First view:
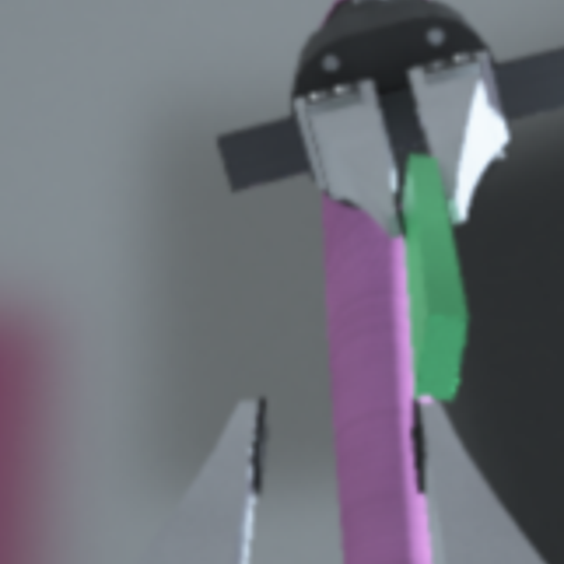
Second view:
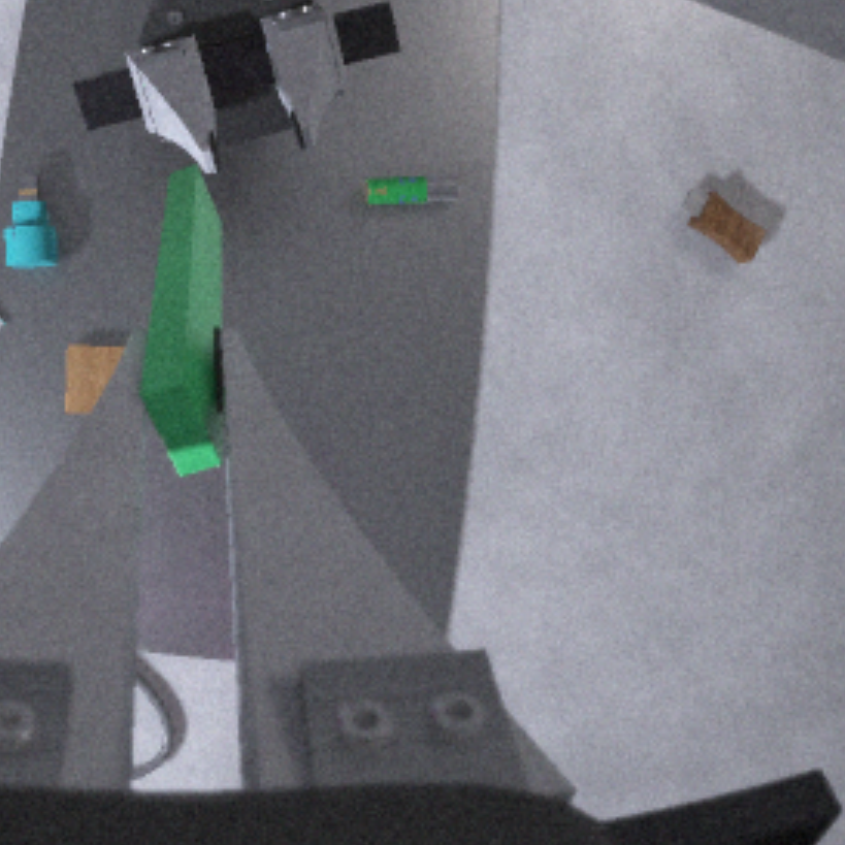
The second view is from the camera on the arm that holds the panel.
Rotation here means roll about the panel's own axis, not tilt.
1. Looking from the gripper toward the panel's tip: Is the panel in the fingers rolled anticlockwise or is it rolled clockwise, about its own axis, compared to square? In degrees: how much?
Anticlockwise, 22°
